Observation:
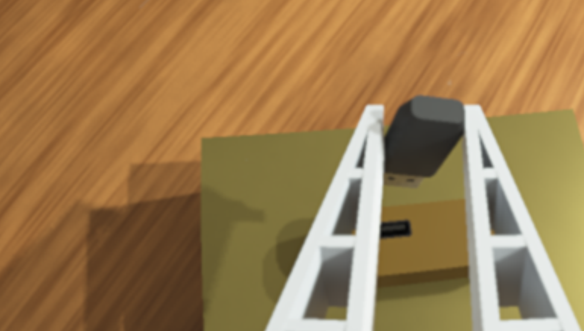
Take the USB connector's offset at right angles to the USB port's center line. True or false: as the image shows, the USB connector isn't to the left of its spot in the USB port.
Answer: False
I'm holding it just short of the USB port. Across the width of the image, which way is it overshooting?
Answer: To the left.
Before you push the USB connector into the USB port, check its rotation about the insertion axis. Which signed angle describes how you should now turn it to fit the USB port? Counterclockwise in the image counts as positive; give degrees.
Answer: +8.2°
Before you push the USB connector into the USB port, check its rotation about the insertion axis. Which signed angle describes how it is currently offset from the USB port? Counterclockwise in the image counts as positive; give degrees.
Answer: -8.2°
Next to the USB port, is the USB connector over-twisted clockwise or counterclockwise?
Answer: clockwise
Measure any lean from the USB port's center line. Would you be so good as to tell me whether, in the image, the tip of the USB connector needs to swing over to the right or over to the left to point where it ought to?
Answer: It needs to swing 8.9° over to the right.
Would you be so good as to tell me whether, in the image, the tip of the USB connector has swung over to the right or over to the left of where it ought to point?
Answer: It has swung 8.9° over to the left.
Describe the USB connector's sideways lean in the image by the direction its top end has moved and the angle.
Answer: Right, 8.9°
